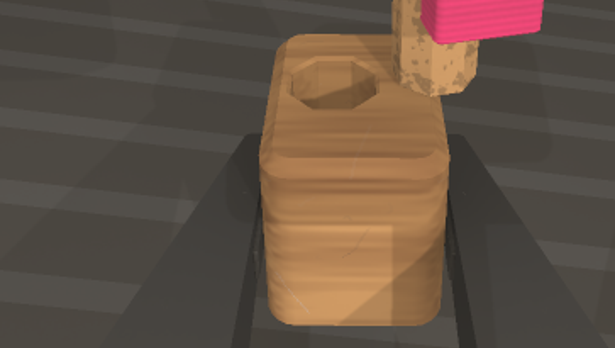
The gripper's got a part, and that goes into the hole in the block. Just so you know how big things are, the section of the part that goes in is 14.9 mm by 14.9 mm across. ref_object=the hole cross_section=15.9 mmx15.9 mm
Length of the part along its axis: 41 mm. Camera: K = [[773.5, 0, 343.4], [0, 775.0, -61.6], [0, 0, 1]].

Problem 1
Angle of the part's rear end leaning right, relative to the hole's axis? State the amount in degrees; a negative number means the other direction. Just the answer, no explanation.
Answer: 0
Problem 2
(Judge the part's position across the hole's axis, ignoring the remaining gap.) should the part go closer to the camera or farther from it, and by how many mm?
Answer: closer to the camera, 3.4 mm
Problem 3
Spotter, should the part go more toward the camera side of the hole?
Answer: Yes
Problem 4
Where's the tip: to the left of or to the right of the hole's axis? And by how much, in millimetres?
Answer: 18.9 mm right
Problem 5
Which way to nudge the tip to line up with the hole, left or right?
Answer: Left
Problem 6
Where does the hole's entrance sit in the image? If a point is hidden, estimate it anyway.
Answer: [333, 81]
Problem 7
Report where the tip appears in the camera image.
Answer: [433, 71]
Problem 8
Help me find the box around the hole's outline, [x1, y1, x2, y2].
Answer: [290, 57, 375, 106]
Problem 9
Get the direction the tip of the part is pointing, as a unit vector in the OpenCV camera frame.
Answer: [0.01, 0.89, 0.45]
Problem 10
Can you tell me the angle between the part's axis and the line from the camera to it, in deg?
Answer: 54
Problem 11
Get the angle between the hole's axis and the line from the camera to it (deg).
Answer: 55
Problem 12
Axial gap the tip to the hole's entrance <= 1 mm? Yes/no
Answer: Yes
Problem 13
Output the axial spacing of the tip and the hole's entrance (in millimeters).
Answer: 0.4
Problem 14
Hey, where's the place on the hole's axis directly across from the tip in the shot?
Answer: [333, 79]
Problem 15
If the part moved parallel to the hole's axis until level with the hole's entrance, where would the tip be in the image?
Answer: [432, 73]
